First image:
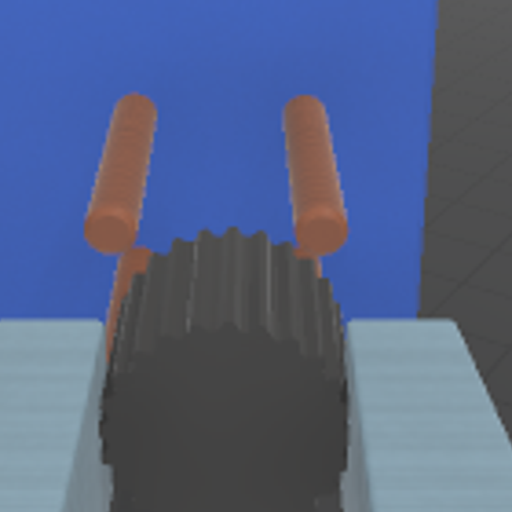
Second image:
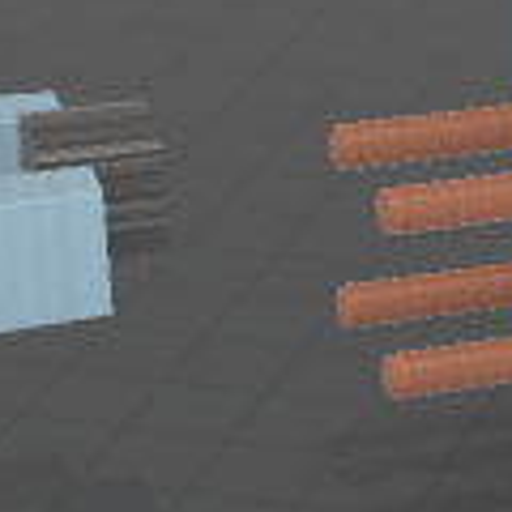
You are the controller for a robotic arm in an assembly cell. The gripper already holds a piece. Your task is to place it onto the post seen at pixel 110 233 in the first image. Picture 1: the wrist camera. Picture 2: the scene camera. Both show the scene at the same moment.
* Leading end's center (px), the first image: [230, 327]
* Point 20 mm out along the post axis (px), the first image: [85, 347]
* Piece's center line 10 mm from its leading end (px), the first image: [227, 404]
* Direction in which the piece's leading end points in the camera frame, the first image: [0.00, -0.33, 0.94]
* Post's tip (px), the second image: [333, 148]
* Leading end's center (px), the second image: [154, 177]
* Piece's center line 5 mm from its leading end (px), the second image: [109, 182]
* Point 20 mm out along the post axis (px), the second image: [163, 168]
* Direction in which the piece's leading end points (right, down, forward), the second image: [0.95, -0.15, 0.27]
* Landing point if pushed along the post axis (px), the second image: [358, 152]
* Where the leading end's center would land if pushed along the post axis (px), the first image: [230, 197]
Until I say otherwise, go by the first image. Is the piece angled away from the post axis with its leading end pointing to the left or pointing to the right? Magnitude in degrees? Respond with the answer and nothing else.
1° right
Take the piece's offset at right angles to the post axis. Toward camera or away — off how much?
5.1 mm toward the camera.
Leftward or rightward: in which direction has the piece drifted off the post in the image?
Rightward
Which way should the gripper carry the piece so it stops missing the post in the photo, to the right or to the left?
It should carry it to the left.
